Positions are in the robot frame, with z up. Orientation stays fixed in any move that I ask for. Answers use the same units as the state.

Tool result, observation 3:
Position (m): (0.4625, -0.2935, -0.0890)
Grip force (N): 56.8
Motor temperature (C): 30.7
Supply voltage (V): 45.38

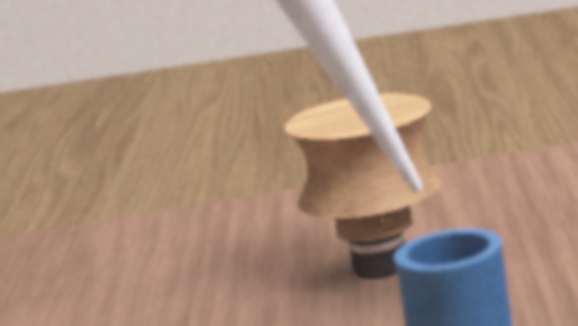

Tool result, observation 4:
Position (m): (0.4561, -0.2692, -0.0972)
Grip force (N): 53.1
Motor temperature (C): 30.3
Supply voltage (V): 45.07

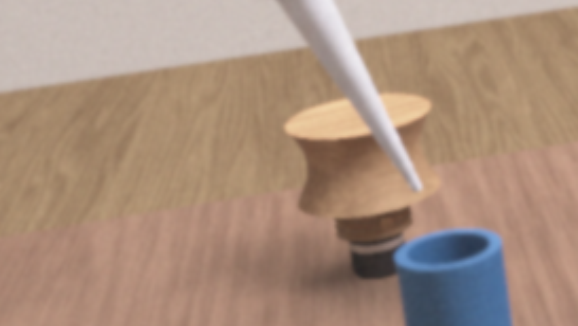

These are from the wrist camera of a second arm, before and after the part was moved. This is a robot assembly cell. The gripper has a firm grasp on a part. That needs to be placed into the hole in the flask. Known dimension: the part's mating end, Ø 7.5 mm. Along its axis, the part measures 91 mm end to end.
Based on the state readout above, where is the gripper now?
(0.4561, -0.2692, -0.0972)
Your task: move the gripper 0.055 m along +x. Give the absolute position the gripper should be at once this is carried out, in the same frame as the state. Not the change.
(0.5111, -0.2692, -0.0972)
